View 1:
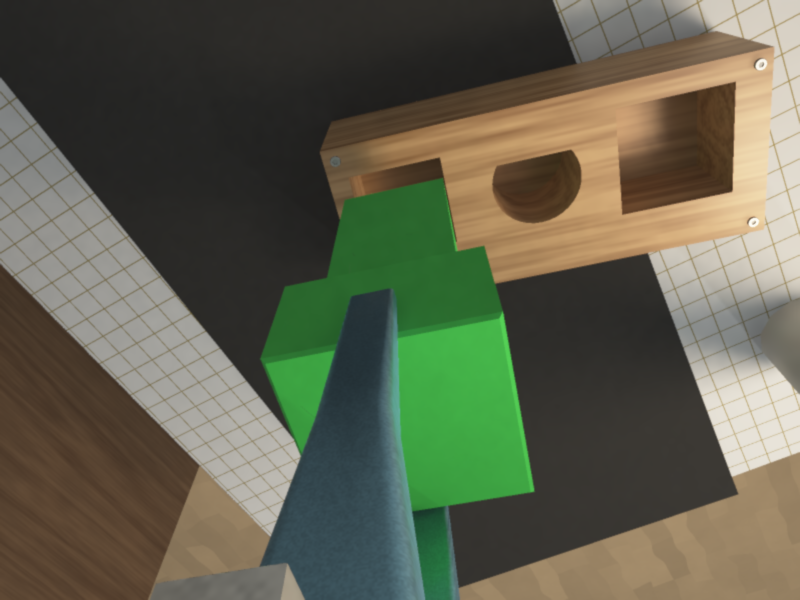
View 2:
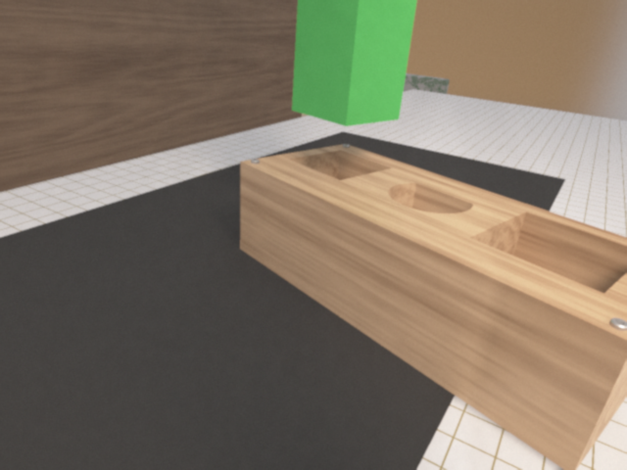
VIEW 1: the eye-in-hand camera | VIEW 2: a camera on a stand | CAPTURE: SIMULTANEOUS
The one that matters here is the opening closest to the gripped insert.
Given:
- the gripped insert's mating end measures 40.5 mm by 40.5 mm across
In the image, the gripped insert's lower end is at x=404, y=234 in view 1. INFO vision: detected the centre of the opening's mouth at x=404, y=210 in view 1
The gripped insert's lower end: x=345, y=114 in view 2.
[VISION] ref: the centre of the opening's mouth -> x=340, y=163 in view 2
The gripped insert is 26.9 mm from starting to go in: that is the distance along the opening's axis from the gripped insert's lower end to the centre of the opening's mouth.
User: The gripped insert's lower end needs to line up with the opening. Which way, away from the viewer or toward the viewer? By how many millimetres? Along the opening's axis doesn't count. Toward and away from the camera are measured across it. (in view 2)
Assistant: 0 mm
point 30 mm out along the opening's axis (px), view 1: x=404, y=237
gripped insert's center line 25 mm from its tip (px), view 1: x=404, y=260
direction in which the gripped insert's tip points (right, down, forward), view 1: [0.00, -0.49, 0.87]
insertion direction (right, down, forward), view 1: [0.00, -0.49, 0.87]
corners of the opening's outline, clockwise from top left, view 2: x=288, y=159, x=340, y=150, x=392, y=168, x=340, y=180
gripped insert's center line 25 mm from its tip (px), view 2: x=350, y=65
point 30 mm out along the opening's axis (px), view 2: x=345, y=109
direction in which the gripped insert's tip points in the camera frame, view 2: [-0.07, 0.90, 0.43]
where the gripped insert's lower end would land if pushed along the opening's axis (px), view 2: x=340, y=163
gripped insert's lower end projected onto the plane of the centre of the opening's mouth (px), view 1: x=404, y=210
